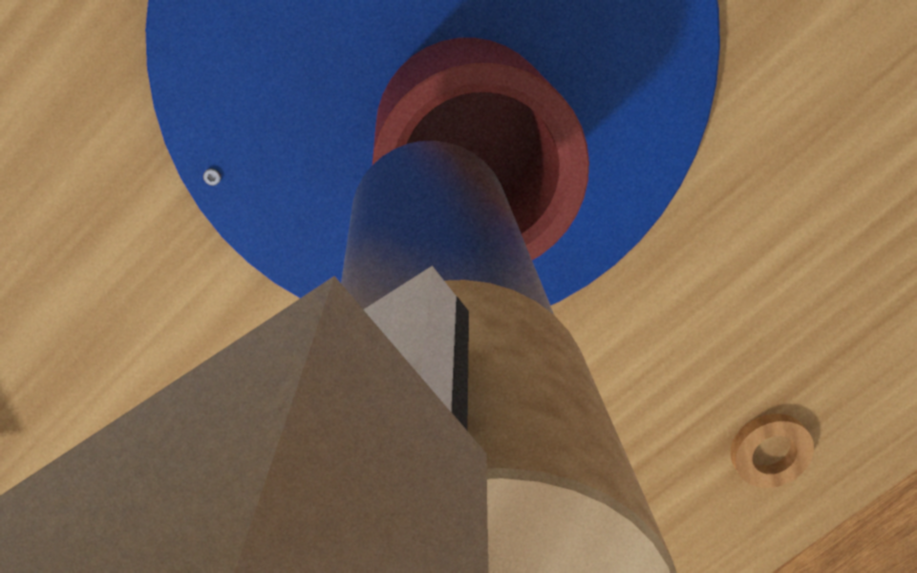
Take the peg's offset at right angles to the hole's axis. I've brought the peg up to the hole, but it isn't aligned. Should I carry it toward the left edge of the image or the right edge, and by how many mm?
The right edge, 11.5 mm
